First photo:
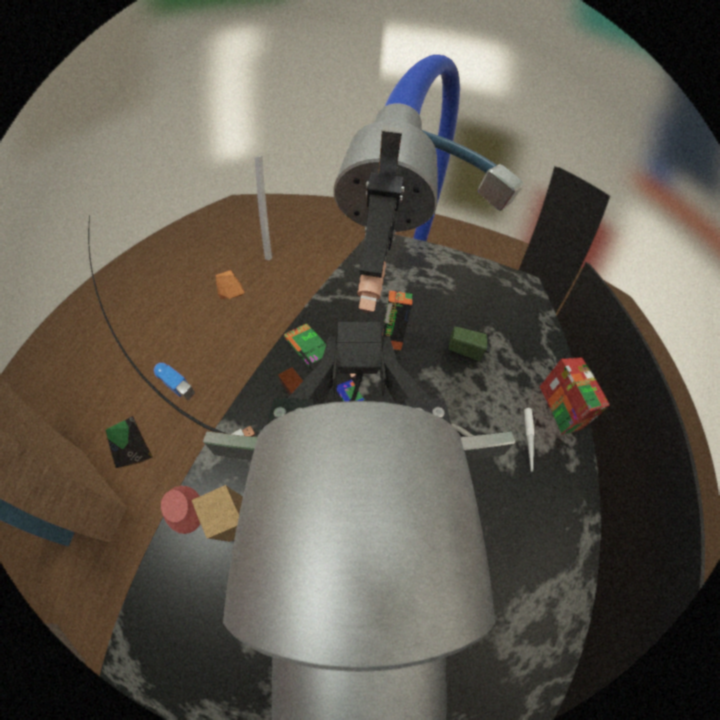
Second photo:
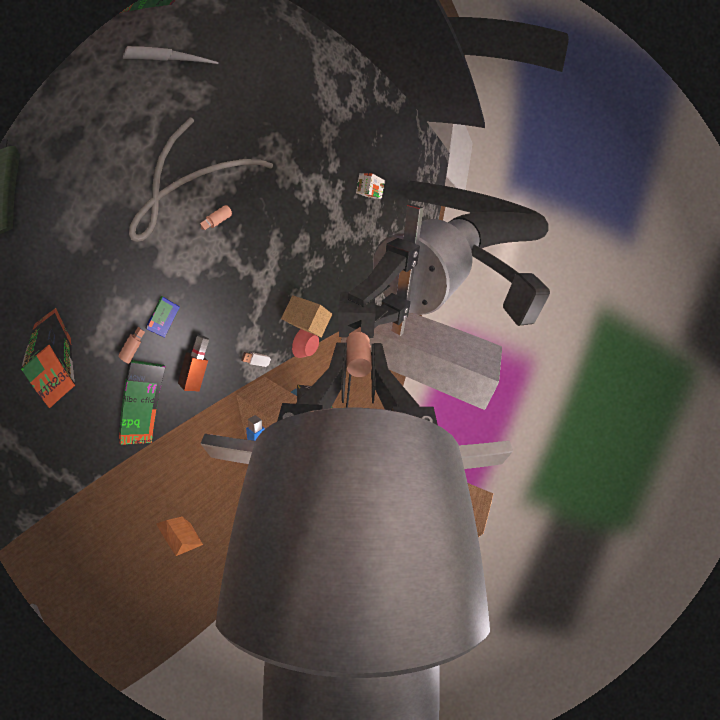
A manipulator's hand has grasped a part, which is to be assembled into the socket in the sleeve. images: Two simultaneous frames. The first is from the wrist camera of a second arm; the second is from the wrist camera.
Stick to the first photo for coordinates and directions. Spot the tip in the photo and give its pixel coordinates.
(365, 310)
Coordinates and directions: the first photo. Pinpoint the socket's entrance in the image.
(359, 329)
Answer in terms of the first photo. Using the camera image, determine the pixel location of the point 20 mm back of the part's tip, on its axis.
(371, 280)
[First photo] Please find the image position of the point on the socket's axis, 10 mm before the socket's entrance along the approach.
(359, 312)
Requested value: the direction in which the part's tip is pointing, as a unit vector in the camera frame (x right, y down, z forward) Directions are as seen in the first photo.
[-0.18, 0.97, -0.15]
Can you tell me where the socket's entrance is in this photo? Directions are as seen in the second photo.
(356, 325)
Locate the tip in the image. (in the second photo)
(357, 332)
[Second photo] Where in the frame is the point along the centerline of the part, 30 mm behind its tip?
(359, 364)
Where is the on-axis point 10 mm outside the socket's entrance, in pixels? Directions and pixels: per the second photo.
(356, 336)
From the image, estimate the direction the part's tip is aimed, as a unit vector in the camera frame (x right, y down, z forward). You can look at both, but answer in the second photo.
[-0.04, -0.61, 0.79]
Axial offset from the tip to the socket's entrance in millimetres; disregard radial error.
10.8 mm
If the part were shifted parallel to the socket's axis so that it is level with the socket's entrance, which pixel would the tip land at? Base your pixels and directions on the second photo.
(357, 321)
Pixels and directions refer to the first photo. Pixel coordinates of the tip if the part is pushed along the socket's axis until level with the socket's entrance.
(366, 328)
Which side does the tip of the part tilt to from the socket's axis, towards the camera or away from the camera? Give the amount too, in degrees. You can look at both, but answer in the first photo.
away, 3.3 degrees
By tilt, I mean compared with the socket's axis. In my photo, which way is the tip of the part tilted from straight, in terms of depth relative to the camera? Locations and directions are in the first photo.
Away from the camera
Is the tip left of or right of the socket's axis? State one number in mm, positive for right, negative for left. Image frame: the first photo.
+3.9
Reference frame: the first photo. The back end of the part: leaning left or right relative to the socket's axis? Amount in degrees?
right, 10.6 degrees
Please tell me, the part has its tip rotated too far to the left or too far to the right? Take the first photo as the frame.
Too far to the left.
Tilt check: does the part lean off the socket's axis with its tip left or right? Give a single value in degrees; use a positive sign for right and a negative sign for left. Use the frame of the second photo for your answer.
-3.2
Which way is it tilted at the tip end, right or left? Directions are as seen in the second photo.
left
